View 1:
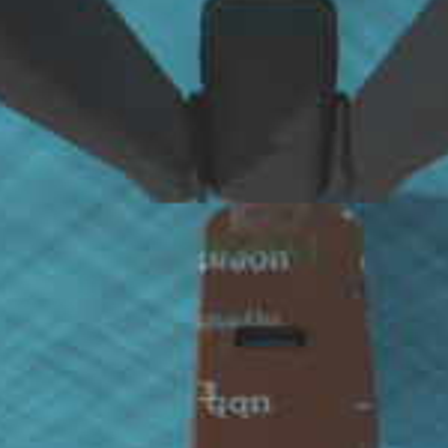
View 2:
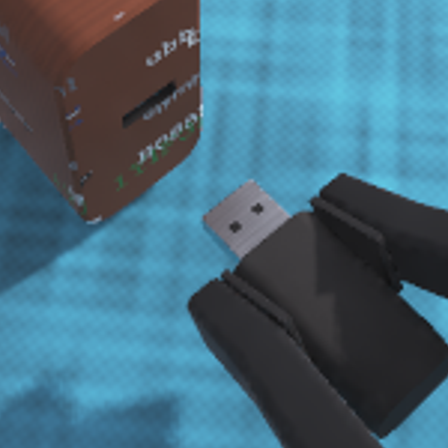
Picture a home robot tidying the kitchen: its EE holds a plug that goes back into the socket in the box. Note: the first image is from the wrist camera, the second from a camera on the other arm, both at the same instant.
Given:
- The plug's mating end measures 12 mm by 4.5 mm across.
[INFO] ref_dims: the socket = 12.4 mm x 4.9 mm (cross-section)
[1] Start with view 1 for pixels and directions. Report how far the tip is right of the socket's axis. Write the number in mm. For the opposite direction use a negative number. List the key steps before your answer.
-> Tip at (268, 222), socket at (270, 337)
Gap along the axis ≈ 21.7 mm
Pushed straight in, it lands at (268, 305)
Its miss has a component of 1.9 px left
Scale that way ≈ 5.62 px/mm
Offset = 1.9 / 5.62 = 0.3 mm
Answer: -0.3

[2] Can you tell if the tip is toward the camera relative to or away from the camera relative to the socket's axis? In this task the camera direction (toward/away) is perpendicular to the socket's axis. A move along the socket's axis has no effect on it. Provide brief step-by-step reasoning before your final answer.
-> View 1: tip at (268, 222), socket at (270, 337)
View 2: tip at (226, 203), socket at (149, 104)
Let g be the gap along the axis, d the offset away from view 1's camera, and s the offset to the right in view 1
s ≈ -0.3 mm
In view 1 it looks 18.8 mm out along the axis: 0.61 g + 0.79 d = 18.8
In view 2 it looks 22.7 mm out along the axis: 0.92 g + 0.38 d - 0.12 s = 22.7
Solving: g = 21.7 mm, d = 7.0 mm
Answer: away

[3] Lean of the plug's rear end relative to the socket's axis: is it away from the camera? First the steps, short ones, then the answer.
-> Tip at (268, 222)
30 mm back along its center line: (268, 100)
If it were straight, that would be at (268, 80)
The difference has a component of 18.1 px toward the camera
At about 4.38 px/mm, that's 18.1 / 4.38 = 4.1 mm
Its rear end leans asin(4.1 / 30) = 8° that way, so its tip points away from the camera
Answer: no

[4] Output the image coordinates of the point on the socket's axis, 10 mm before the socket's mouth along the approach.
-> (270, 301)

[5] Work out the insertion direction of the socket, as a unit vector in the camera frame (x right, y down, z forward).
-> [0.00, 0.72, 0.70]

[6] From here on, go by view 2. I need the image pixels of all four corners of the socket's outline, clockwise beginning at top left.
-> (121, 117), (175, 78), (175, 91), (123, 130)

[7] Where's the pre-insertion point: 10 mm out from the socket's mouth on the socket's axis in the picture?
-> (183, 141)

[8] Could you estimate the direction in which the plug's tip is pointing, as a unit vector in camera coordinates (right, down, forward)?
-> [-0.64, -0.52, 0.57]

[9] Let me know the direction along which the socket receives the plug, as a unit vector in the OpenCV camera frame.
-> [-0.65, -0.61, 0.46]

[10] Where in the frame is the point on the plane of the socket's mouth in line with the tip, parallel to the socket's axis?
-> (152, 121)

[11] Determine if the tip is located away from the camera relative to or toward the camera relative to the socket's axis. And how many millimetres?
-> away, 6.9 mm

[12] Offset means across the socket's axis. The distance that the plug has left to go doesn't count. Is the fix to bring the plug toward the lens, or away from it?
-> Toward the lens, 6.9 mm.
